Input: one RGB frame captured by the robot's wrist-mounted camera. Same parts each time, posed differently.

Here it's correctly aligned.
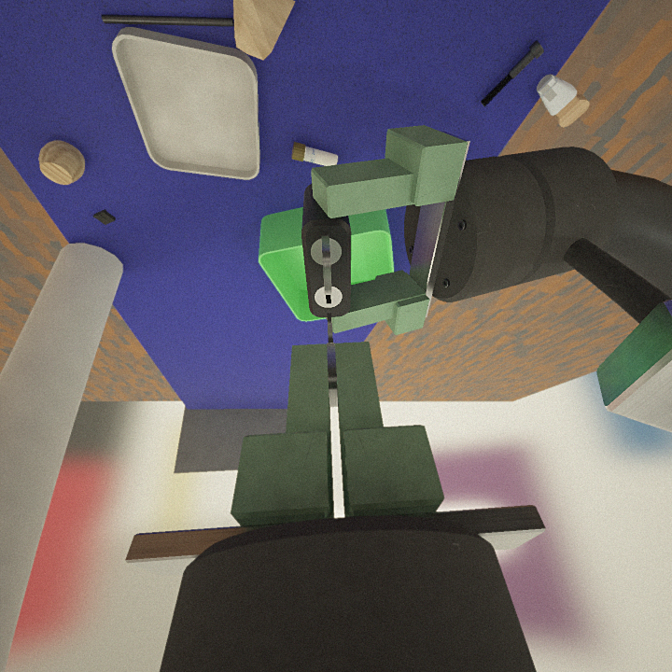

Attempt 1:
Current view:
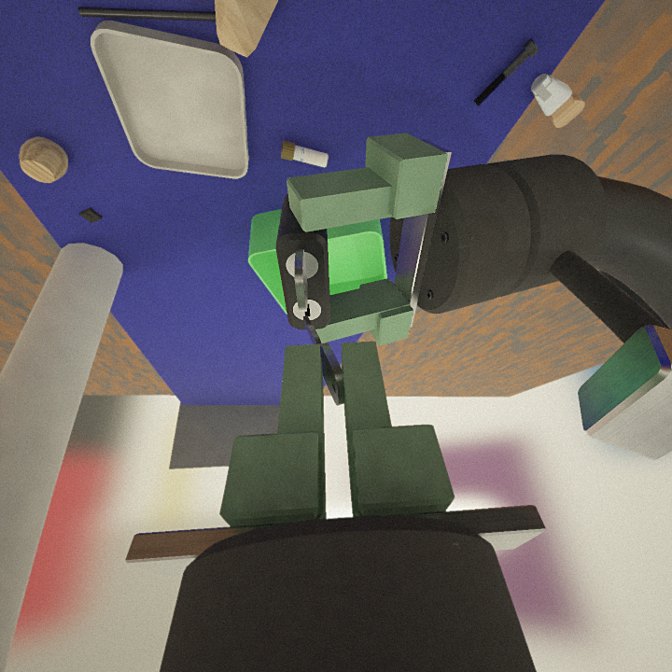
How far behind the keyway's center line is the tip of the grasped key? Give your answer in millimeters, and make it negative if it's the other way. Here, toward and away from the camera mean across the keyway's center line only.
-2
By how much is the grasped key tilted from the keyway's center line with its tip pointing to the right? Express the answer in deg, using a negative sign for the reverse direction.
-18
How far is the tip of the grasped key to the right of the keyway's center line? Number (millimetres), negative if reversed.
-1
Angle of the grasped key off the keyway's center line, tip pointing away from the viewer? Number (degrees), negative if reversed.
3
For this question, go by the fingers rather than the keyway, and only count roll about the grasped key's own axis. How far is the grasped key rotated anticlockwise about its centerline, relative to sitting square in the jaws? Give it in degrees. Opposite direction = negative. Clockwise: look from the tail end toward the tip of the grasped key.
0
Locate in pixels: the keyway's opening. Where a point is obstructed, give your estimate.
(307, 310)

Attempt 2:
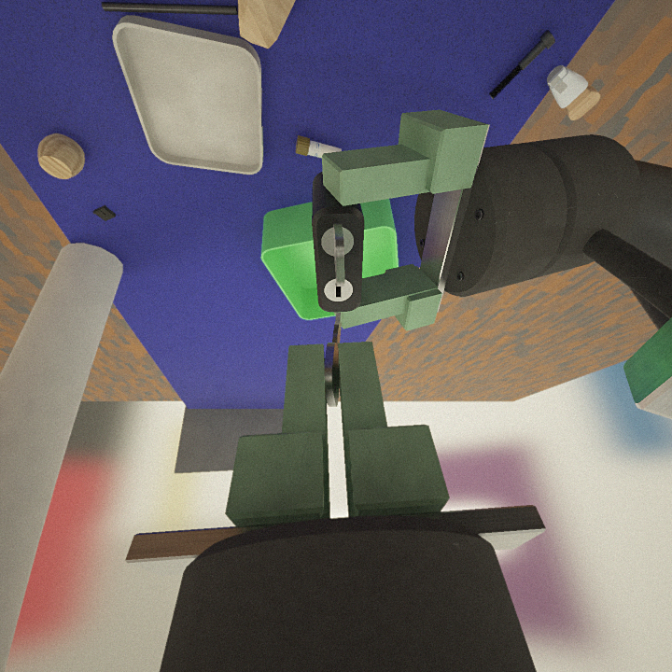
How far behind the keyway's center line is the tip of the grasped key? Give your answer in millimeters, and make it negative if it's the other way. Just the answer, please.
6
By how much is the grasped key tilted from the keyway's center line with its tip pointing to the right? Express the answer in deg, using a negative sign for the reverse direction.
7
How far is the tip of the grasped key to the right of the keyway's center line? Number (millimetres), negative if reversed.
-1
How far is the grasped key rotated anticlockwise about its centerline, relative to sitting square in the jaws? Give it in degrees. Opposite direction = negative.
5
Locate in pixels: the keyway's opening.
(338, 290)

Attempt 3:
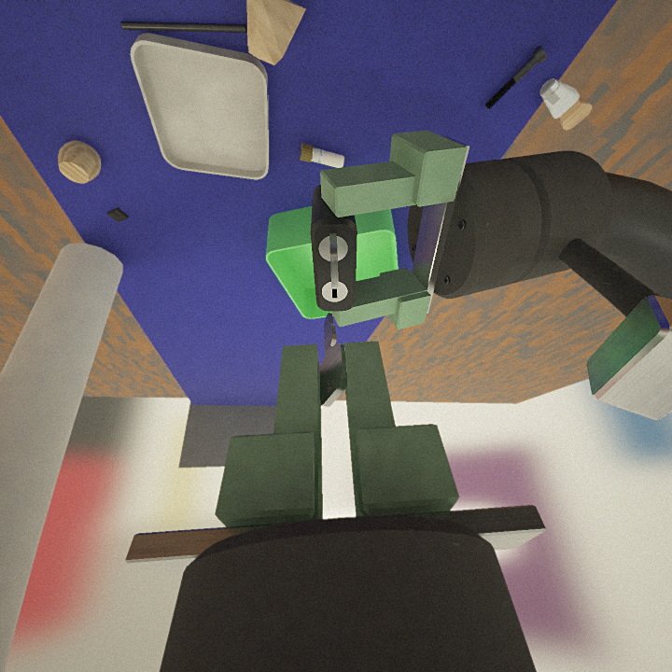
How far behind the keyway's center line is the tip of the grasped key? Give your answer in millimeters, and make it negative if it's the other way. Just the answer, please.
-4
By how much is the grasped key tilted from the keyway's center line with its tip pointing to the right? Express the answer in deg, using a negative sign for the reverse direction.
-1
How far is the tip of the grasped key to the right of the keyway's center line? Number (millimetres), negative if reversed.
-3
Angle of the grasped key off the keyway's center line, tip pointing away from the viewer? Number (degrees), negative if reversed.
0
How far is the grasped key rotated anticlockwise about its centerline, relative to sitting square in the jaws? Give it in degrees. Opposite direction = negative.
-29
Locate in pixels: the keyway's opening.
(334, 291)

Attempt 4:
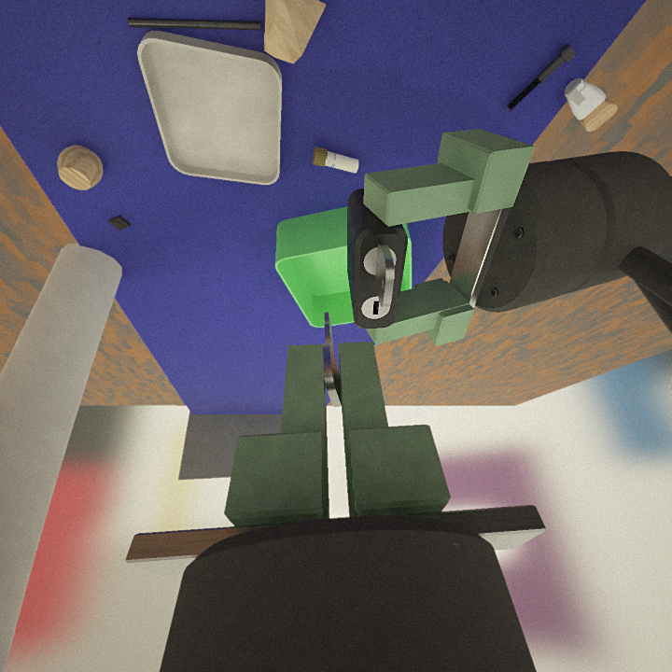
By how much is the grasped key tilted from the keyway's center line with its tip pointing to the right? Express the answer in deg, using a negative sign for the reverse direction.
-2
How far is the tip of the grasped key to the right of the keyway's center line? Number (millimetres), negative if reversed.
-24
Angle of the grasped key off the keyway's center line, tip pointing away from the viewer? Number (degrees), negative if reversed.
-2
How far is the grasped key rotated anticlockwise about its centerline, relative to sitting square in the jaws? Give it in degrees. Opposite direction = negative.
10
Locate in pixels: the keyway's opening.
(375, 307)

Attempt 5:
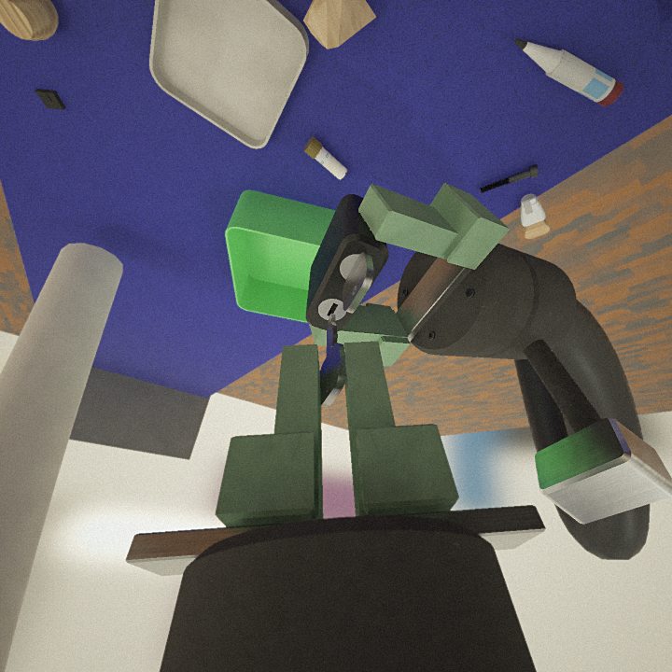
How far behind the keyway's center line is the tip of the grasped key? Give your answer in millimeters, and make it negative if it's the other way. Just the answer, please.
0
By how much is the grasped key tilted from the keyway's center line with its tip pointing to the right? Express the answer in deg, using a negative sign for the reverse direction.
0
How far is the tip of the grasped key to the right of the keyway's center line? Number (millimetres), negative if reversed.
0
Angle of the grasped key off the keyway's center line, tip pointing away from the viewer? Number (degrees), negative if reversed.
0
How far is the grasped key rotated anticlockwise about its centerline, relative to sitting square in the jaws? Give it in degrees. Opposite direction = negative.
-25
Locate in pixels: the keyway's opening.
(332, 310)

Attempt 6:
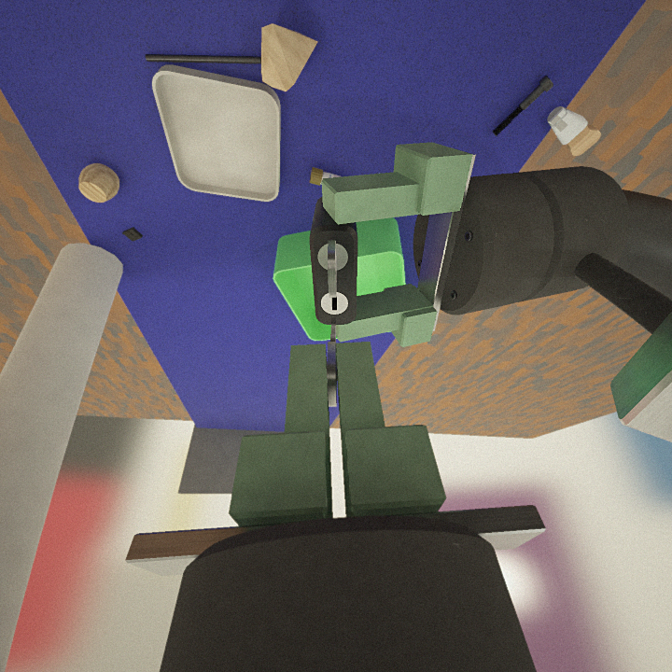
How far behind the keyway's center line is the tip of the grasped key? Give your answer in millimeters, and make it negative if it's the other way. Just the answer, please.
0
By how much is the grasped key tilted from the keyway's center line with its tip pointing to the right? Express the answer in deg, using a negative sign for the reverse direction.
0
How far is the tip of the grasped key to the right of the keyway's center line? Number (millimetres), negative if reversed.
0
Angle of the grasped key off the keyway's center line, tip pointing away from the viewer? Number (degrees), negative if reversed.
0
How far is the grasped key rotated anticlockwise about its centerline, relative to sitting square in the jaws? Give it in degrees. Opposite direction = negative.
0
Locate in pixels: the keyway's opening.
(334, 303)

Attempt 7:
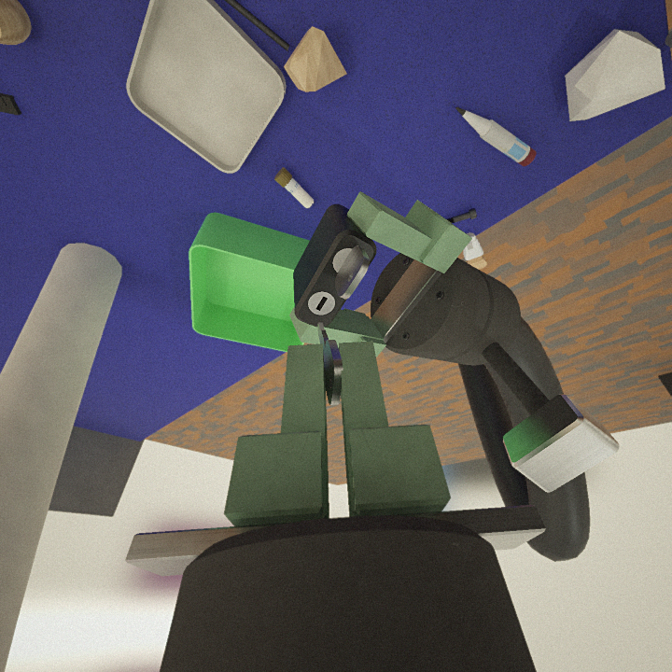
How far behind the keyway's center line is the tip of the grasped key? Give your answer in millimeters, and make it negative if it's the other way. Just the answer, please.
3
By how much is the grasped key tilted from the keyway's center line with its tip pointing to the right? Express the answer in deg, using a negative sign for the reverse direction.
-3
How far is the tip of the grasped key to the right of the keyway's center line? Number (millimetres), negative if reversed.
-2
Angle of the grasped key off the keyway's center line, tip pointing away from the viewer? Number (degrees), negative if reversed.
3
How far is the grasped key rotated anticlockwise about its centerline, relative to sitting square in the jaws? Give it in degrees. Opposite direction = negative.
-7
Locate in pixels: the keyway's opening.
(321, 303)
